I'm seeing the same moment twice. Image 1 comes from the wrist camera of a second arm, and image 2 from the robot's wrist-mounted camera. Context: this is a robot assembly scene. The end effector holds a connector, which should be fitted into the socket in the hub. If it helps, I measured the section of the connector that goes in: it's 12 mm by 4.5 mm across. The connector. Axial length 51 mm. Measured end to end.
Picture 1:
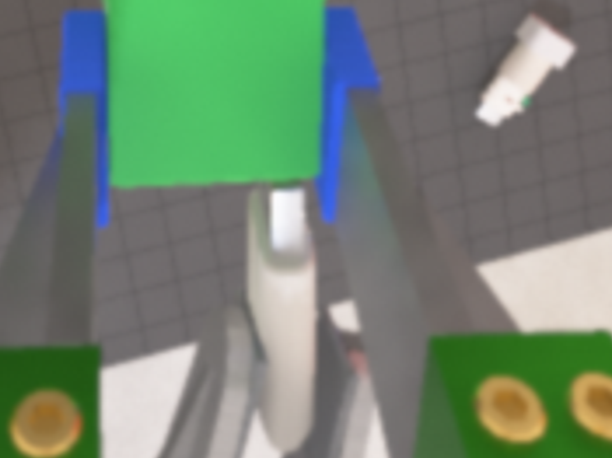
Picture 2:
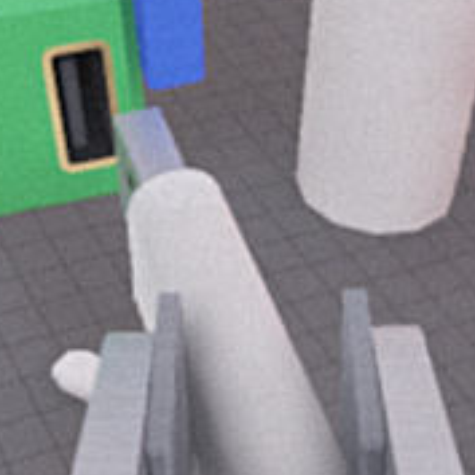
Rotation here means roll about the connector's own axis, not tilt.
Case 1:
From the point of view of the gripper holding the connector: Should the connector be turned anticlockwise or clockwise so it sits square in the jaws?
Anticlockwise

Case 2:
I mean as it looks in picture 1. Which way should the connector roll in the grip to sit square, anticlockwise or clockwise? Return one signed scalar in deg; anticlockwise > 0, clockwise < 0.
-2
